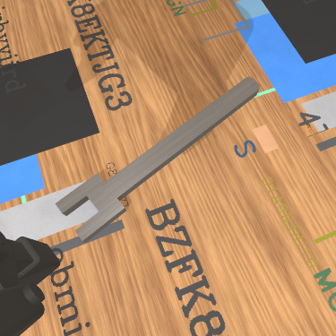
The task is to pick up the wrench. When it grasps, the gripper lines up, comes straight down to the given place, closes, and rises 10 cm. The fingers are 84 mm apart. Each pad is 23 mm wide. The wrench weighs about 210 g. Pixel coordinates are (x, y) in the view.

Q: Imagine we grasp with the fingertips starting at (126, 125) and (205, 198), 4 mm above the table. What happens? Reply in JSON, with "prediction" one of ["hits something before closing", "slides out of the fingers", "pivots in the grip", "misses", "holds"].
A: {"prediction": "holds"}
